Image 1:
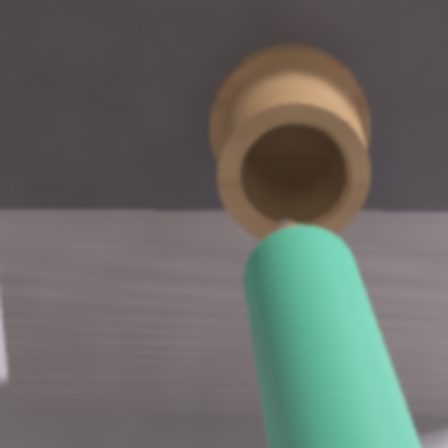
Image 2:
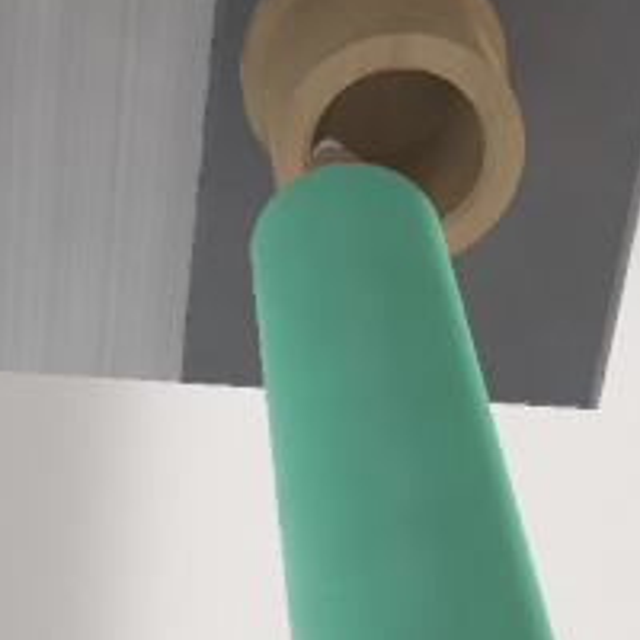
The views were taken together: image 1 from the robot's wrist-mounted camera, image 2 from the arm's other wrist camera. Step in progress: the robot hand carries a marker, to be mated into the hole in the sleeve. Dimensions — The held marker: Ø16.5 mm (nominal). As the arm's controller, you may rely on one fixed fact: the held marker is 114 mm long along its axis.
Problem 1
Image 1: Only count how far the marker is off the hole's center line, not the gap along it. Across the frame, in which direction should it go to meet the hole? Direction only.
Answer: right
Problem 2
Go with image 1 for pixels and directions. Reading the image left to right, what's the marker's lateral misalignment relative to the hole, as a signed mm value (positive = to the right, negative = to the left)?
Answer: -1.8 mm
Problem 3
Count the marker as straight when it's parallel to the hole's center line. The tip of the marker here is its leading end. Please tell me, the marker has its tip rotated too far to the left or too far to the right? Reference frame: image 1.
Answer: Too far to the left.
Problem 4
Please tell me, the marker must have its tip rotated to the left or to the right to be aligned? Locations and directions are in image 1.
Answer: To the right.
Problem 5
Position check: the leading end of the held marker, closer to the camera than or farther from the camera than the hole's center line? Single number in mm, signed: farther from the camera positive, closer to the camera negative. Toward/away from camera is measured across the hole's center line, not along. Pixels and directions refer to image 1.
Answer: +7.1
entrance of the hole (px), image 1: (293, 177)
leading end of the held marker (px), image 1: (285, 224)
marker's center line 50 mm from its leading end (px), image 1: (325, 379)
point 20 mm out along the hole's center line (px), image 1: (298, 226)
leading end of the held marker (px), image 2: (327, 146)
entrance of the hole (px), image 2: (398, 155)
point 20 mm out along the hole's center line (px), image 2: (424, 240)
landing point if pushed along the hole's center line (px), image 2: (325, 138)
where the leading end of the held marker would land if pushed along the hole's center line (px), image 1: (285, 219)
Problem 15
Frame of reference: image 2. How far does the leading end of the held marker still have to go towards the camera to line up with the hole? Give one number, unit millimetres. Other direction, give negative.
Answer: -3.7
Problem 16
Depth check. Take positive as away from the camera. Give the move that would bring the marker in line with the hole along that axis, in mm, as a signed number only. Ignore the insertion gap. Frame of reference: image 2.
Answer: +3.7
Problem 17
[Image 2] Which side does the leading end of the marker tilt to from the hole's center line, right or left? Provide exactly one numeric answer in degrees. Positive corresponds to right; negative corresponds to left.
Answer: +1
